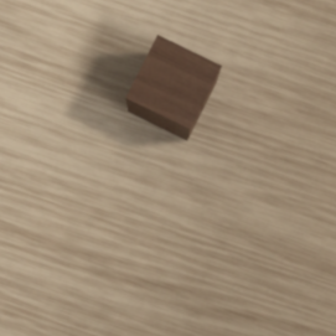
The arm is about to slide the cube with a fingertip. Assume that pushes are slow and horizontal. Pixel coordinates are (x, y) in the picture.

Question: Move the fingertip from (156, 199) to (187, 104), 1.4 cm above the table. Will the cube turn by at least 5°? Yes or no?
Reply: Yes
